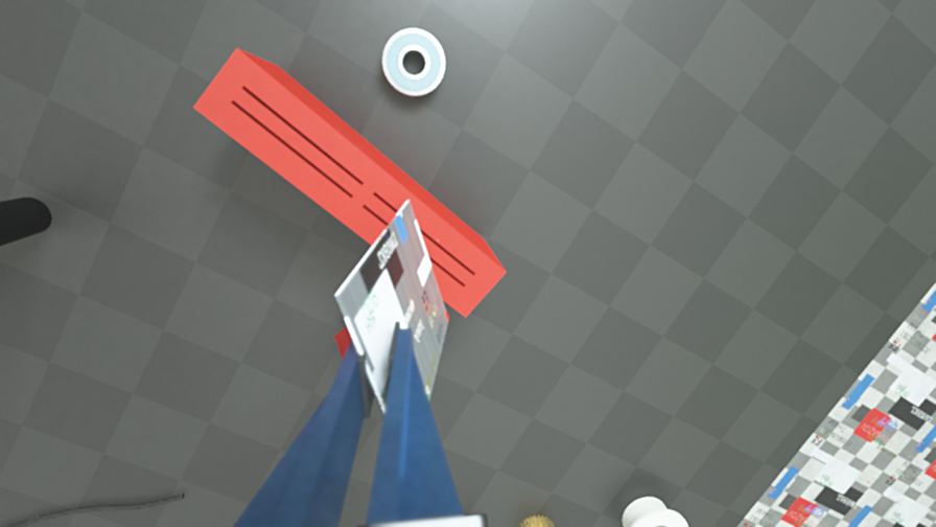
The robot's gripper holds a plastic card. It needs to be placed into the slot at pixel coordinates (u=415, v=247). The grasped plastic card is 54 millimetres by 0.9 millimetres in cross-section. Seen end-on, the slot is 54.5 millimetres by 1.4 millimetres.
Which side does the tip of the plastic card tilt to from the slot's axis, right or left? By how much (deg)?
Right, 12°
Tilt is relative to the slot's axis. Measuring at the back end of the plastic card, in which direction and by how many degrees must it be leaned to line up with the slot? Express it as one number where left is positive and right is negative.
-12°
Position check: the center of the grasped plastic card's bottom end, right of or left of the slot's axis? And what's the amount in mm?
Right, 4 mm
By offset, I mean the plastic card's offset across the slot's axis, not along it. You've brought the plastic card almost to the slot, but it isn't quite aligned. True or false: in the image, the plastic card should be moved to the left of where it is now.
True
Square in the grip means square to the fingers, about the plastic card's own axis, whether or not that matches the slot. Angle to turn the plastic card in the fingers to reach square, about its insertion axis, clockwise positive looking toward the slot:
+14°
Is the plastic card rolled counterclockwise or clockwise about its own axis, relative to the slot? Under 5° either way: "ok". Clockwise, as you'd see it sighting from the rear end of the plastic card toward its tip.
Clockwise
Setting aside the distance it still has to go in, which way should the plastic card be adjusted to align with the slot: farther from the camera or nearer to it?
Nearer
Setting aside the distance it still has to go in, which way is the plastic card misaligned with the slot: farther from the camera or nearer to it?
Farther
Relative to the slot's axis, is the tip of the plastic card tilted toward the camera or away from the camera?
Toward
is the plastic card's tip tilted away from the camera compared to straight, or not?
no
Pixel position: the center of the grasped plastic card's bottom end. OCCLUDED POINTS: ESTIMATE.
[429, 262]
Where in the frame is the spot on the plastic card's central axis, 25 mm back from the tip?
[418, 287]
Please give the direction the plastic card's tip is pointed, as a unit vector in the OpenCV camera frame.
[0.08, -0.37, 0.92]
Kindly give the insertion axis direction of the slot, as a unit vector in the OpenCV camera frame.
[-0.13, -0.28, 0.95]
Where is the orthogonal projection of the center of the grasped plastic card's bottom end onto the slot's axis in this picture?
[416, 250]
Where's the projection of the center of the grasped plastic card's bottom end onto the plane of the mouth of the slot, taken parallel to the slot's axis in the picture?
[428, 258]
